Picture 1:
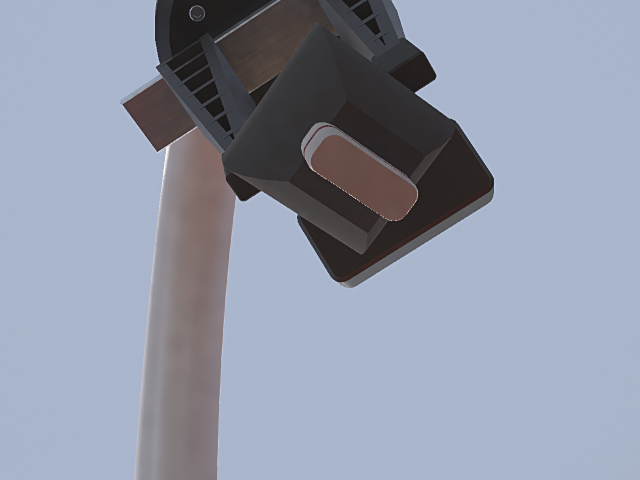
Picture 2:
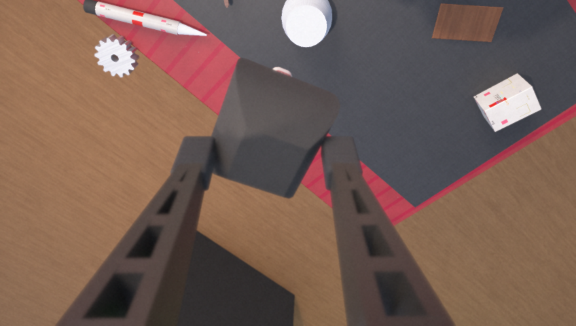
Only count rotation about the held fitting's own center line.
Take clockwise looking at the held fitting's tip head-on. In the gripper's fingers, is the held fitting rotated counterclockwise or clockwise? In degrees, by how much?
counterclockwise, 22°
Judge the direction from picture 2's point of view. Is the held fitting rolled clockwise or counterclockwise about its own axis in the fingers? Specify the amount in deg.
clockwise, 22°
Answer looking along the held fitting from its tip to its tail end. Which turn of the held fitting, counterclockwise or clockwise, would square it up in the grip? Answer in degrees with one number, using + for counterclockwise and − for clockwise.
-22
